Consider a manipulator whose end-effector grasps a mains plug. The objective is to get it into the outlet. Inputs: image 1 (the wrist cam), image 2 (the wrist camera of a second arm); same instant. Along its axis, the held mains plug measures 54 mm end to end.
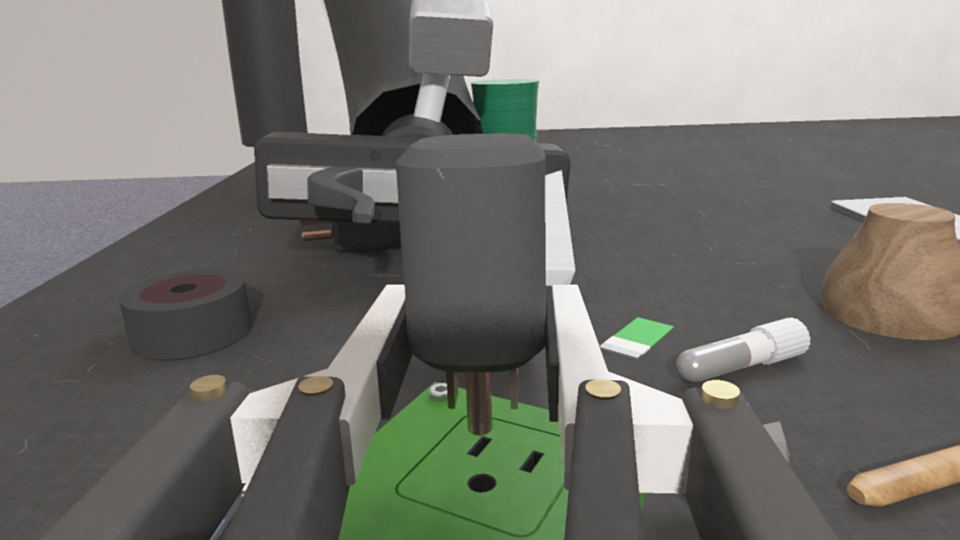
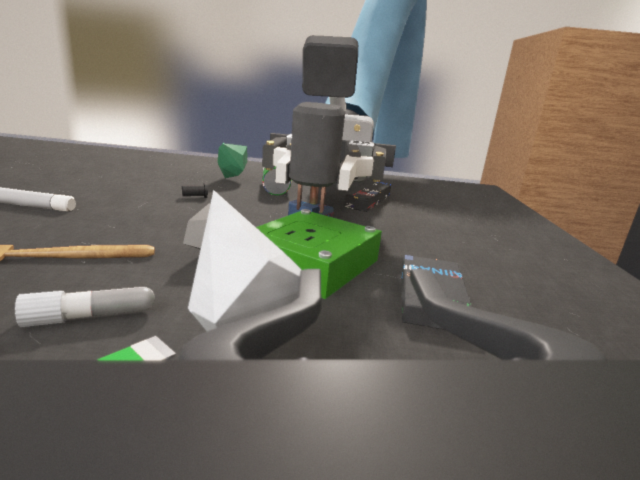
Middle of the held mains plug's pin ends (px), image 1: (482, 415)
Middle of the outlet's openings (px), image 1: (494, 466)
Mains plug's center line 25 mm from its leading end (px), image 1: (477, 296)
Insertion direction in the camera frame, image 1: [0.03, 0.94, 0.34]
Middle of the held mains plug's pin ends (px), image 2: (311, 206)
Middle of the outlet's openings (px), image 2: (305, 233)
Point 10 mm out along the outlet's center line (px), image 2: (306, 216)
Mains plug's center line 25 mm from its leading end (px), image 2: (315, 162)
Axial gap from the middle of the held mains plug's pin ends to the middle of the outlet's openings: 14.9 mm
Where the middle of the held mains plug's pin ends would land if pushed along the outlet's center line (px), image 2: (309, 231)
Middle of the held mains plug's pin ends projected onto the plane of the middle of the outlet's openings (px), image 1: (484, 477)
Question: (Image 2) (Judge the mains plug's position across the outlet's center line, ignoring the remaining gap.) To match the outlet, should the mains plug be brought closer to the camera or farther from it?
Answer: Closer
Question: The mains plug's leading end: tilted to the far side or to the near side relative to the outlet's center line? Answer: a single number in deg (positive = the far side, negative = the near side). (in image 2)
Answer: 3
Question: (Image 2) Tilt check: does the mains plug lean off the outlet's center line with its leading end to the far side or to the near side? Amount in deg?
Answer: 3 degrees to the far side
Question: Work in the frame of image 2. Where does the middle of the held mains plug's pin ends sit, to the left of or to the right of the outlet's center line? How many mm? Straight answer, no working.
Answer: 2.4 mm right
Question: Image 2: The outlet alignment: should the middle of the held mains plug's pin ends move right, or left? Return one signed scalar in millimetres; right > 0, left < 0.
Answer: -2.4
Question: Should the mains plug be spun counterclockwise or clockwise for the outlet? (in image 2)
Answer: Clockwise
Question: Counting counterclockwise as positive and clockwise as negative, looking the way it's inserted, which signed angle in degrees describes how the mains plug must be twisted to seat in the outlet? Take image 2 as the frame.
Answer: -24°
